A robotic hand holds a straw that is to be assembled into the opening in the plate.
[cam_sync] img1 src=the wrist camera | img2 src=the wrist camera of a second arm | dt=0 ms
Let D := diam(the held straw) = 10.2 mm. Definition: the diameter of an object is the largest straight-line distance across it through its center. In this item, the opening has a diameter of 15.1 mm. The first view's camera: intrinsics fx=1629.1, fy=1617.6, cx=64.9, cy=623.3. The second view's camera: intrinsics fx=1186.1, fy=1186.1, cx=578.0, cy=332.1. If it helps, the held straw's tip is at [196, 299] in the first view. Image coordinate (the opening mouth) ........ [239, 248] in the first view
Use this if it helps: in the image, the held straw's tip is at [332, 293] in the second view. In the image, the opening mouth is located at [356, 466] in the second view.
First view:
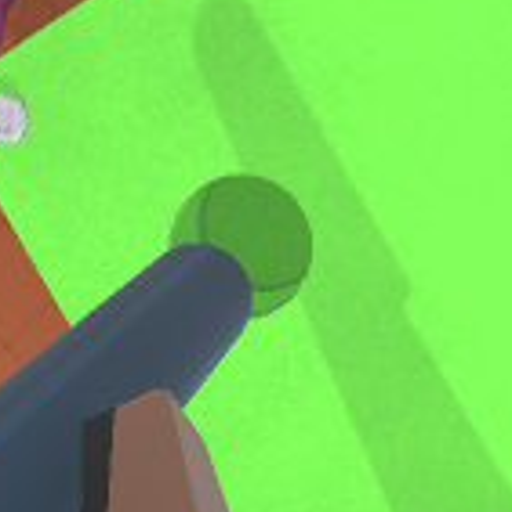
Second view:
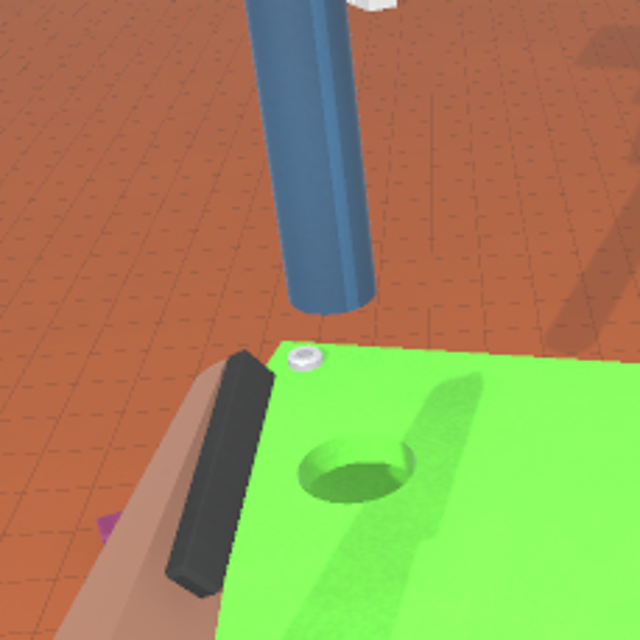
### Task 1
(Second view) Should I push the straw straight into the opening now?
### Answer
Yes. It's lined up and straight, so push it straight in.
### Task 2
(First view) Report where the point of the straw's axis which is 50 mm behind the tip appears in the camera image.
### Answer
[49, 449]
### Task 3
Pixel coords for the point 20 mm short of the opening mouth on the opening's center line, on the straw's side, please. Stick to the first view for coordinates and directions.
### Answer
[205, 282]
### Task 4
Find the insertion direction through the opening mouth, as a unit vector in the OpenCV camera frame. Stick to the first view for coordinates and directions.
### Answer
[0.26, -0.37, 0.89]
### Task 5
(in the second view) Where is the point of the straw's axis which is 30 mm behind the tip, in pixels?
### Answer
[301, 41]
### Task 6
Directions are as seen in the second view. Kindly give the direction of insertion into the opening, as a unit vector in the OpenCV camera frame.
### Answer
[0.00, 0.86, 0.51]
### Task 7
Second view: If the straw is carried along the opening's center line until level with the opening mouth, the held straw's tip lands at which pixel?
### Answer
[354, 469]
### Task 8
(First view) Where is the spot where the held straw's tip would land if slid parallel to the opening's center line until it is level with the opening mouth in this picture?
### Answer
[242, 254]
